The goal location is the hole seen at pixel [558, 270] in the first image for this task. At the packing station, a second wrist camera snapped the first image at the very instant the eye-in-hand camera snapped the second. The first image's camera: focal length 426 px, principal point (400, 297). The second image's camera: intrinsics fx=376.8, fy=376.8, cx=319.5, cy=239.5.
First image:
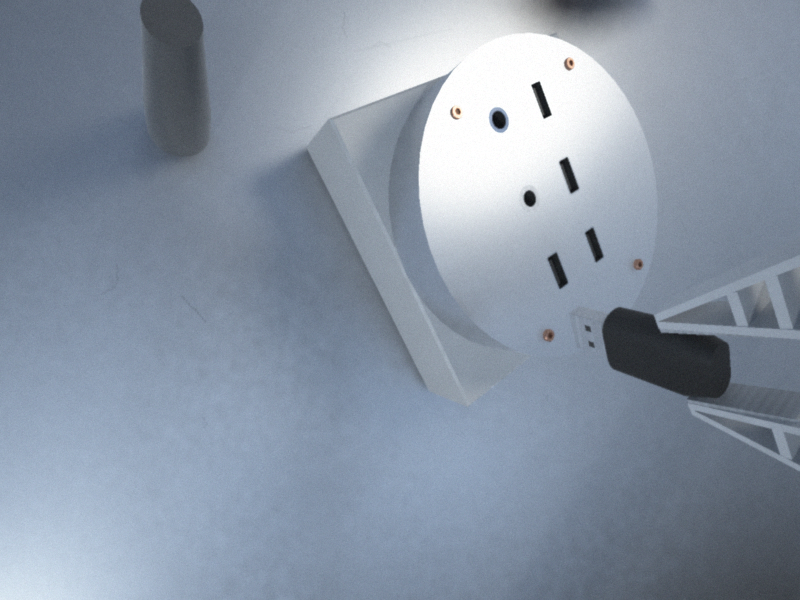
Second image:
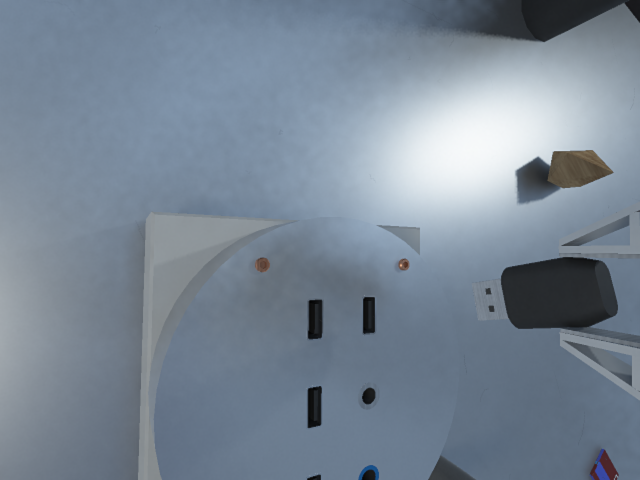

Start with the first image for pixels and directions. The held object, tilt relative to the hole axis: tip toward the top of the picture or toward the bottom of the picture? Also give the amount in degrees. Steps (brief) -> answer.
Tip at (577, 326)
30 mm back along its center line: (689, 360)
If it were straight, that would be at (688, 336)
The difference has a component of 25.1 px toward the bottom of the picture
At about 4.49 px/mm, that's 25.1 / 4.49 = 5.6 mm
Its back end leans asin(5.6 / 30) = 11° that way, so its tip points toward the top of the picture
Answer: up, 11°
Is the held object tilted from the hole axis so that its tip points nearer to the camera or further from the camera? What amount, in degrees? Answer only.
nearer, 3°
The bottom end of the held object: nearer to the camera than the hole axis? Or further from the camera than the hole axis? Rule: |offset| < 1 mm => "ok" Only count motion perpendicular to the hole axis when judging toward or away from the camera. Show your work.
The first image: tip at (577, 326), hole at (558, 270)
The second image: tip at (478, 301), hole at (369, 315)
Let g be the gap along the axis, d the offset away from the first image's camera, and s the offset downward in the first image
s ≈ 17.7 mm
In the first image it looks 4.6 mm out along the axis: 0.73 g + 0.69 d - 0.05 s = 4.6
In the second image it looks 33.2 mm out along the axis: 0.59 g - 0.78 d + 0.2 s = 33.2
Solving: g = 25.3 mm, d = -18.9 mm
Answer: nearer
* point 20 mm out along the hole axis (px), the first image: (607, 267)
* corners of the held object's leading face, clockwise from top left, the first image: (568, 313), (578, 305), (586, 339), (576, 348)
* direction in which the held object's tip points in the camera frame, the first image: [-0.48, -0.20, 0.85]
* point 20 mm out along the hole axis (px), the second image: (407, 324)
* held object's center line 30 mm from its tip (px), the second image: (578, 290)
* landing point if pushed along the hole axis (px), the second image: (423, 294)
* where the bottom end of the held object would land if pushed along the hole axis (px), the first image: (516, 321)
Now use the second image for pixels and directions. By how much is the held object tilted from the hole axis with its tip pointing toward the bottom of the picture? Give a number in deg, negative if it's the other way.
11
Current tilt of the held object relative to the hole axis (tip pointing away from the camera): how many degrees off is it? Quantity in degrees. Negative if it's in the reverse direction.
0
